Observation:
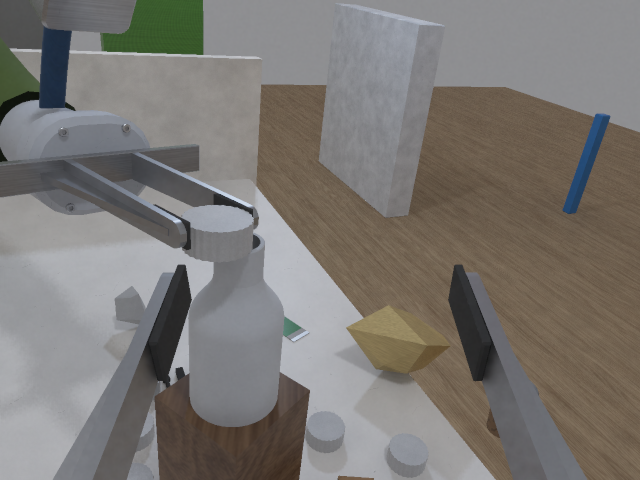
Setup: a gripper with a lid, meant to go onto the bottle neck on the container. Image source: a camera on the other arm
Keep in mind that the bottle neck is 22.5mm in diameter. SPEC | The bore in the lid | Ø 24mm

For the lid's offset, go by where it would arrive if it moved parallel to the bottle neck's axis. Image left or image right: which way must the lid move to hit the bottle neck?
Image right
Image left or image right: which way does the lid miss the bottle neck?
Image left
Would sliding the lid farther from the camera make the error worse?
No
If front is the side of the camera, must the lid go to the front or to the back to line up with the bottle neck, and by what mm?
To the back, 7 mm.
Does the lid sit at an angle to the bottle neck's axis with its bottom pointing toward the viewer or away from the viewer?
Toward
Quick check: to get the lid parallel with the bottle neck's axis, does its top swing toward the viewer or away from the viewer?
Toward
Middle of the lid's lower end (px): (217, 246)
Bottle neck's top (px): (239, 241)
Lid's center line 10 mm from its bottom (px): (217, 224)
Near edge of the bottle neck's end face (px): (239, 253)
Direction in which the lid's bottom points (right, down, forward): [-0.10, 0.91, 0.41]
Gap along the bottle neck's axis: 1 mm
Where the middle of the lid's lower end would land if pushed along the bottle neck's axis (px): (217, 248)
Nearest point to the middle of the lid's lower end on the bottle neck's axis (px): (239, 238)
